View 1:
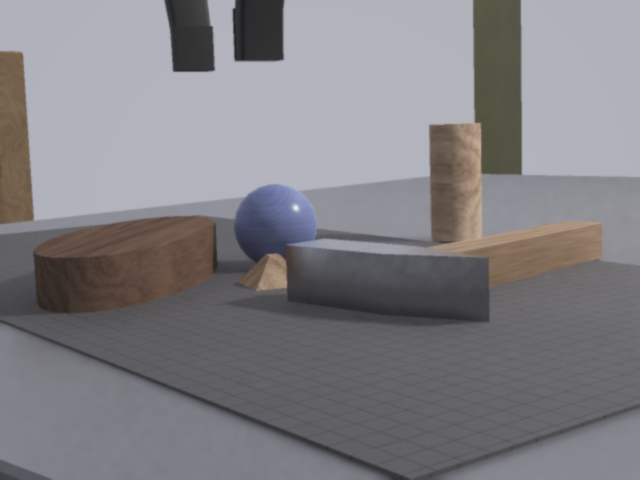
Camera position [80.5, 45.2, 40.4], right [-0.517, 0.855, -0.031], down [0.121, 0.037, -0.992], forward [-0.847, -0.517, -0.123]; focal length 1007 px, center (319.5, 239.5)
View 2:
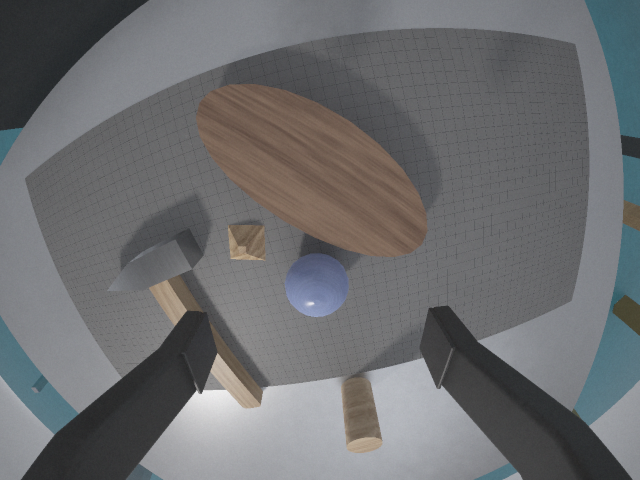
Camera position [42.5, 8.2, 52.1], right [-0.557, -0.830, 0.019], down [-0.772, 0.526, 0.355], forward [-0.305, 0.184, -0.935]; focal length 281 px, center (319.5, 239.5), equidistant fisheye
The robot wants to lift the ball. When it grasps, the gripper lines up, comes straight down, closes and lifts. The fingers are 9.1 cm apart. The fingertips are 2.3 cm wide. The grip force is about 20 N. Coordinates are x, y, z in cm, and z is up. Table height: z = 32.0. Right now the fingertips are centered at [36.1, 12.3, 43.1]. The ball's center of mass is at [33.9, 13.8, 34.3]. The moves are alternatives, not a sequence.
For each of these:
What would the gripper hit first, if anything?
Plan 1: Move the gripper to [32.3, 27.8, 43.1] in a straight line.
Nothing
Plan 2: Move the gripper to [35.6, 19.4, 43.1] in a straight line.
Nothing
